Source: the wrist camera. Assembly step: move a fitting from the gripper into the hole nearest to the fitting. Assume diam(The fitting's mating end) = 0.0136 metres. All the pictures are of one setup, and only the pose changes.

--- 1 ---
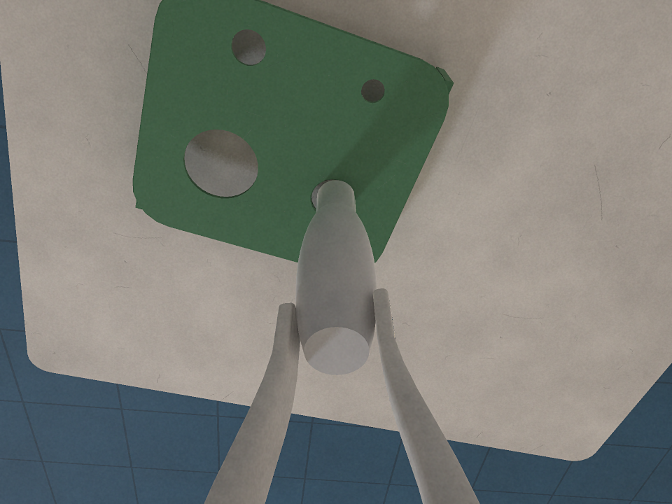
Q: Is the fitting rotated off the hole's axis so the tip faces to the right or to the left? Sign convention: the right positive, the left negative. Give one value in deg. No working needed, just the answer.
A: 0
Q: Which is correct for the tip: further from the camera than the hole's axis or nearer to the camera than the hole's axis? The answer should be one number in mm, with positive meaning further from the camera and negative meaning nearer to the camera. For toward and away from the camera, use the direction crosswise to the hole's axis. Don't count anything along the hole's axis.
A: -1.8
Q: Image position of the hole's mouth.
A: [332, 199]
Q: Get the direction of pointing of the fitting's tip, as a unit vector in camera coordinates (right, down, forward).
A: [0.00, -0.54, 0.84]

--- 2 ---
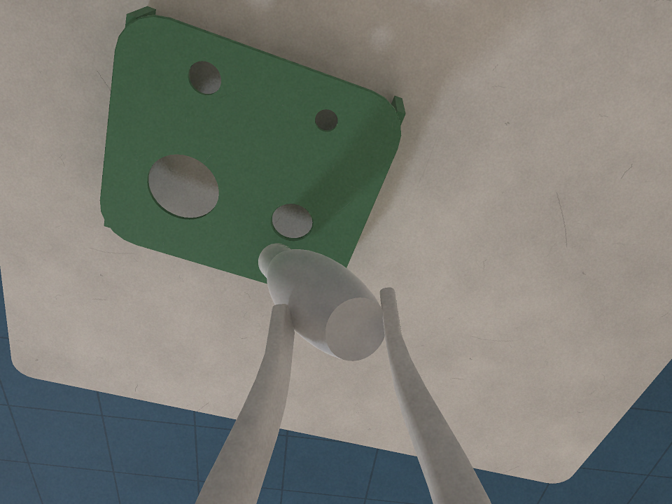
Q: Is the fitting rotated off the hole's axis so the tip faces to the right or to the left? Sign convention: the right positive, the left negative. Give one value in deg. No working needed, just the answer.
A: -16
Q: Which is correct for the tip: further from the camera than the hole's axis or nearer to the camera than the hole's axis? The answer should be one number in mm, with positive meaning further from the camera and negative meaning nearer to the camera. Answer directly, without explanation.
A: 12.2
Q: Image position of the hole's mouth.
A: [291, 222]
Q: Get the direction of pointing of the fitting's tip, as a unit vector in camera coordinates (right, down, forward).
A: [-0.34, -0.18, 0.92]

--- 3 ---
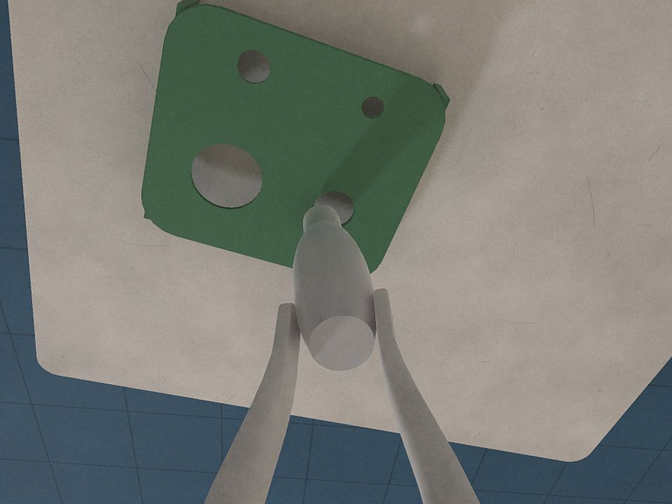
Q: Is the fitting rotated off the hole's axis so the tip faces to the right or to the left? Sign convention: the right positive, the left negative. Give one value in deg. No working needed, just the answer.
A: -5
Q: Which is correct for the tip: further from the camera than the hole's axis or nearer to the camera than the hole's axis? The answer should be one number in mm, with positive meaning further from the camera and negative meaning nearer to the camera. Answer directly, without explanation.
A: 1.4
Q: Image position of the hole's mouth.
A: [333, 210]
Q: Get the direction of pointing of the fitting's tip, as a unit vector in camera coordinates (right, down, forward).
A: [-0.09, -0.41, 0.91]

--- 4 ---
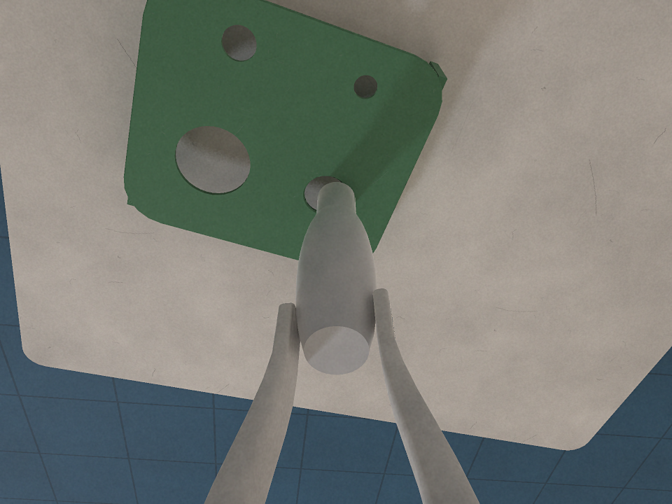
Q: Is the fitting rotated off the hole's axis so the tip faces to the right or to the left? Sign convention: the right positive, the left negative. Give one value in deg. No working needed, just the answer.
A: 0
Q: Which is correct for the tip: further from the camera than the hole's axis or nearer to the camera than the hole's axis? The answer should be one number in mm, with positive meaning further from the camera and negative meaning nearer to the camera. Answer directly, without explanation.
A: 0.5
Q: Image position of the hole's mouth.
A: [325, 195]
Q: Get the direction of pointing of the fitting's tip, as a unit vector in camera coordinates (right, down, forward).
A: [0.00, -0.53, 0.85]

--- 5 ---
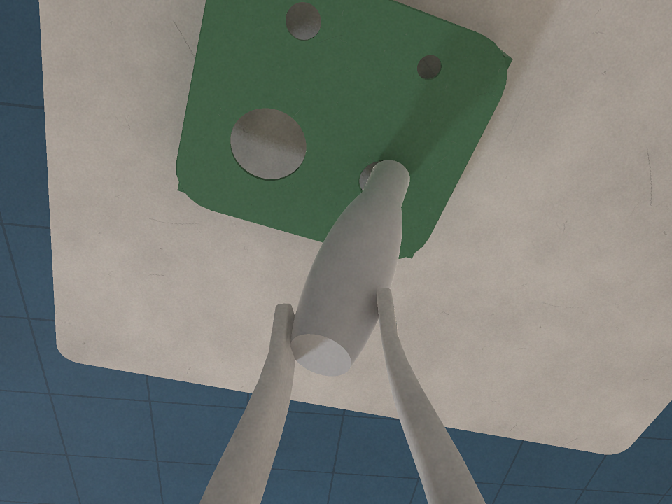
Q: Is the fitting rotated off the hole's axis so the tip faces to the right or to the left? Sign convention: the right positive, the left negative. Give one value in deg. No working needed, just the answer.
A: 18
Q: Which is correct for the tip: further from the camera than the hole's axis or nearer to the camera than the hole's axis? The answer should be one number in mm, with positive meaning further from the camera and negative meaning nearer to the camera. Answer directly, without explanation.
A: -2.8
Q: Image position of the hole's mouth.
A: [381, 181]
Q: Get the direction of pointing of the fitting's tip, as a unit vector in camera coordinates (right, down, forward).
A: [0.29, -0.64, 0.72]

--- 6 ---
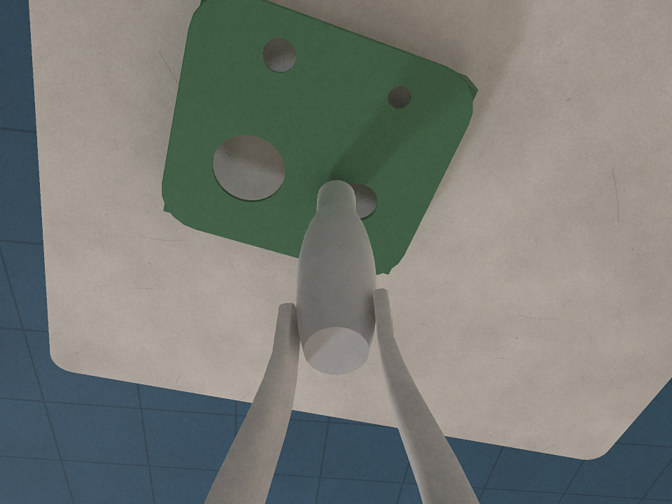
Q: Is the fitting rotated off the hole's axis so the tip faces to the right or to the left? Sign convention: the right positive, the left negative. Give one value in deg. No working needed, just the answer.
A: 0
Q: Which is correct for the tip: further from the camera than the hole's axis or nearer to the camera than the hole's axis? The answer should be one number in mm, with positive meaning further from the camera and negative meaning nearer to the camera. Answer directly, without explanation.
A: -5.1
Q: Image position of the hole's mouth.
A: [356, 202]
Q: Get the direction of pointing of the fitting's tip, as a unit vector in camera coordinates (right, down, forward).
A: [0.00, -0.54, 0.84]

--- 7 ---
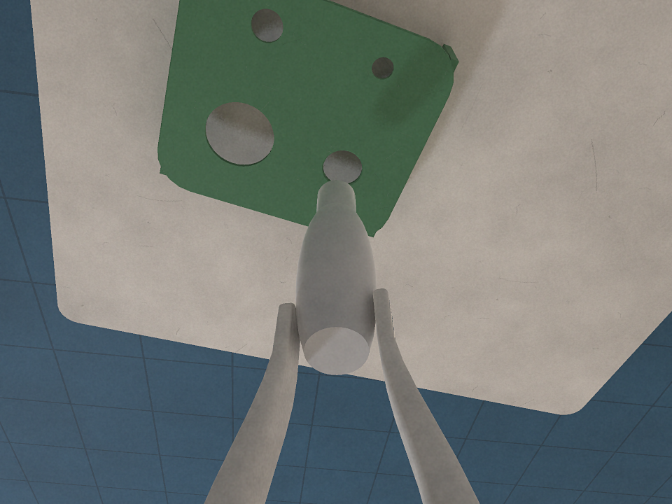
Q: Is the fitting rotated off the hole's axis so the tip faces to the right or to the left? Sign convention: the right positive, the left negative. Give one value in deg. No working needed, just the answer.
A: -1
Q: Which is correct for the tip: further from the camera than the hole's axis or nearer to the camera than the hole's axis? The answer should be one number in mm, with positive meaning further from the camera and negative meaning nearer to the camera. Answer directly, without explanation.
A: 0.3
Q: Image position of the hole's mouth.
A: [342, 168]
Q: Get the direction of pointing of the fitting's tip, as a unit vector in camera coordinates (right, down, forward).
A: [0.00, -0.54, 0.84]

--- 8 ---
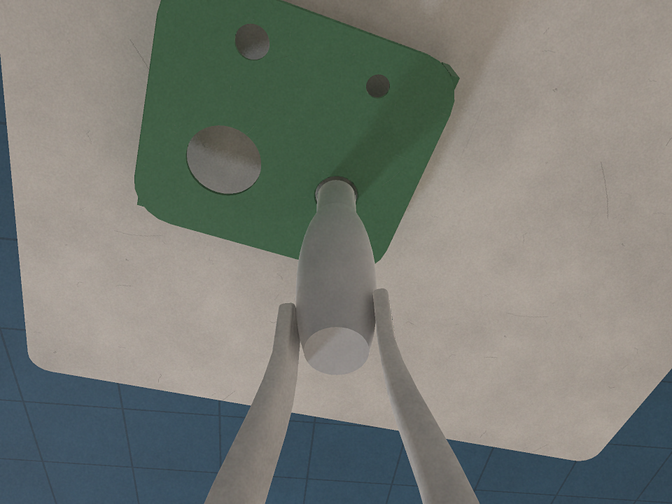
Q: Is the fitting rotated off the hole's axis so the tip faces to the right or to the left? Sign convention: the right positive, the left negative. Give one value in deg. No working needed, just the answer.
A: 0
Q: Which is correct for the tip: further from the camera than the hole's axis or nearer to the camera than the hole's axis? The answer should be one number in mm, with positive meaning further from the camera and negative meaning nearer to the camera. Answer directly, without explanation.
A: 0.0
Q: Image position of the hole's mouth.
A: [336, 196]
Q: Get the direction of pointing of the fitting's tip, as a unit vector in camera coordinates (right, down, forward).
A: [0.00, -0.54, 0.84]
